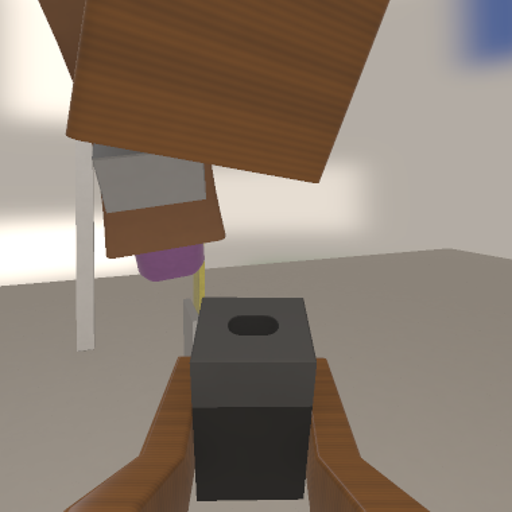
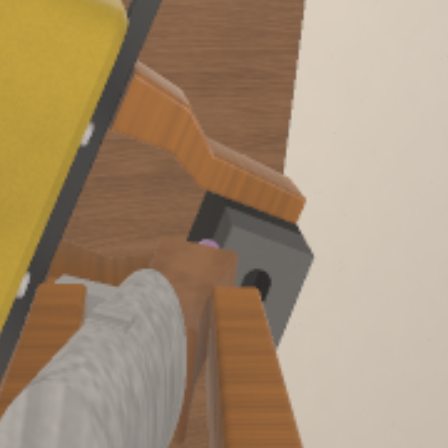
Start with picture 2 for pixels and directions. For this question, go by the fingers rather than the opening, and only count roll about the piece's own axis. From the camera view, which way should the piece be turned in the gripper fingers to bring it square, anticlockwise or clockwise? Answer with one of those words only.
anticlockwise

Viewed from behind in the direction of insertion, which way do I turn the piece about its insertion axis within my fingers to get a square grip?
Anticlockwise

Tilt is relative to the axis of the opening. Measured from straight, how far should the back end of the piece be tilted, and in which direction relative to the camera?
10°, away from the camera

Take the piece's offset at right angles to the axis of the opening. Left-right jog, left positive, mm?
-6.9 mm

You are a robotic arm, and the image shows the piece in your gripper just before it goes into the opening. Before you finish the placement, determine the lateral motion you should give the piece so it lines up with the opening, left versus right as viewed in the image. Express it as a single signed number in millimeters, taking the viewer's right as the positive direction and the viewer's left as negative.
+6.9 mm

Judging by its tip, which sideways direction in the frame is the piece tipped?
Right

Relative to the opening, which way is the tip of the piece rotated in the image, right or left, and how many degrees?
Right, 14 degrees

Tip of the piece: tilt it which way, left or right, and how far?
14° to the left

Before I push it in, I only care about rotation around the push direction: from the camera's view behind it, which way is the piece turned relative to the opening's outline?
Counterclockwise

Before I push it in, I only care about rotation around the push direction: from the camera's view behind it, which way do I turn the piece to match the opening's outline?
Clockwise

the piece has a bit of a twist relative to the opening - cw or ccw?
ccw

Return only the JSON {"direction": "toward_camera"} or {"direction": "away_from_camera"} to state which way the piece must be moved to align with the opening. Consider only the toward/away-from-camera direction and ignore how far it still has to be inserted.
{"direction": "away_from_camera"}
